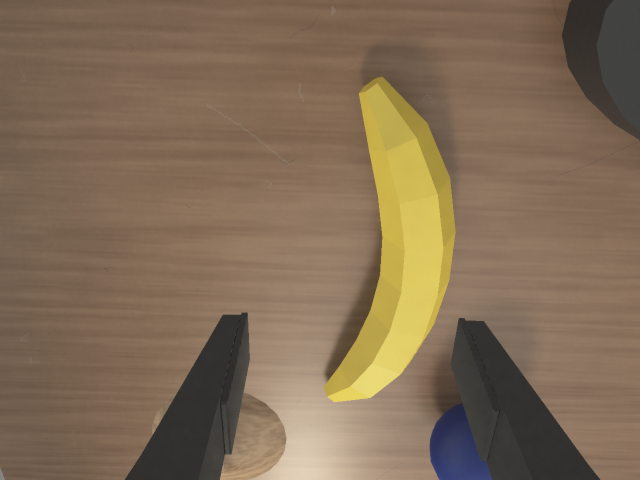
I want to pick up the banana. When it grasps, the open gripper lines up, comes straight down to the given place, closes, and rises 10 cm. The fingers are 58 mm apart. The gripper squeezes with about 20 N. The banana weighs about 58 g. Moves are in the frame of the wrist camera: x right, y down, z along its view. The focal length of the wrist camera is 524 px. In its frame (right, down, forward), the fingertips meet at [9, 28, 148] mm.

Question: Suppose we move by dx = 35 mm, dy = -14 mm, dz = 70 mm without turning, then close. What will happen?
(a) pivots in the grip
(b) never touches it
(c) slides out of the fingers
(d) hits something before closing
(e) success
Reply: e

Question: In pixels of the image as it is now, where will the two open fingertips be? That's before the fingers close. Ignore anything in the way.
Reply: [355, 272] and [494, 275]

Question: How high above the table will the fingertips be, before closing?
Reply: 8 mm
